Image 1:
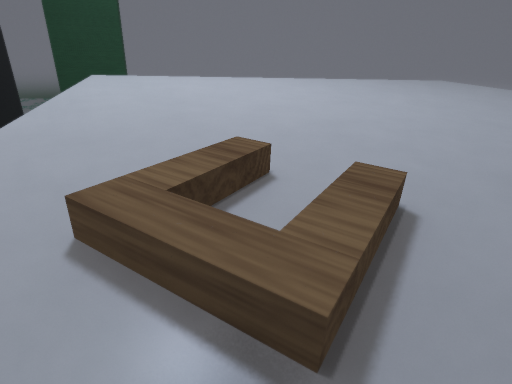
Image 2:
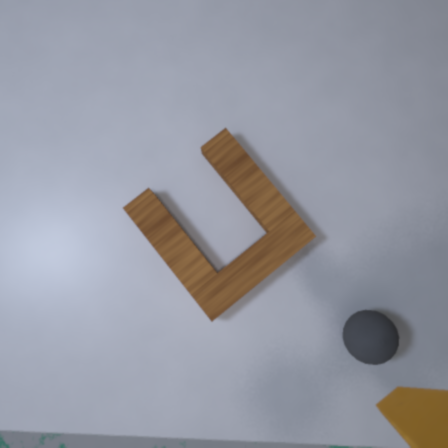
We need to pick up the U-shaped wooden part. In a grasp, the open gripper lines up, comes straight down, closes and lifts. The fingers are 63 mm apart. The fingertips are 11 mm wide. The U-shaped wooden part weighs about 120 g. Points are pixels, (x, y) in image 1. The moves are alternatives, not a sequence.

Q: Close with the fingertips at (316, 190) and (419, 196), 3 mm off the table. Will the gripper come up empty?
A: Yes

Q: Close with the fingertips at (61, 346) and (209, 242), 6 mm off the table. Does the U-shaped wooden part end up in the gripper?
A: No.

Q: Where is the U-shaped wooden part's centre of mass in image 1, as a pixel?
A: (249, 208)

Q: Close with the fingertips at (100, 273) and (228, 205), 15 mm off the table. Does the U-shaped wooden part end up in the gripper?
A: Yes

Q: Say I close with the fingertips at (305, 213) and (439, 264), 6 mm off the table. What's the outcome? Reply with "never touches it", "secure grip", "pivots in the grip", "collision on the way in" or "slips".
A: secure grip

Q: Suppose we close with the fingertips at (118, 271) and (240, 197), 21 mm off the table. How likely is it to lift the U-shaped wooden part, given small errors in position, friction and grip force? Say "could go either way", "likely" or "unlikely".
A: could go either way

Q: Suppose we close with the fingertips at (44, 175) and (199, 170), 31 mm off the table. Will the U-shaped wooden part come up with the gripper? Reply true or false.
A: false

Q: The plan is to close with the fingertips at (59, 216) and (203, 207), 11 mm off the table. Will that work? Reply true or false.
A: true

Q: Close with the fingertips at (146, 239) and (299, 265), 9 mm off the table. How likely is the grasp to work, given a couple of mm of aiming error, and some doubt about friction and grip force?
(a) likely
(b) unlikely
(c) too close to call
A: b

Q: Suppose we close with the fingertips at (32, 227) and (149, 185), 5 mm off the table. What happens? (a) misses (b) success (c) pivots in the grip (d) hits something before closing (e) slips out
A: a
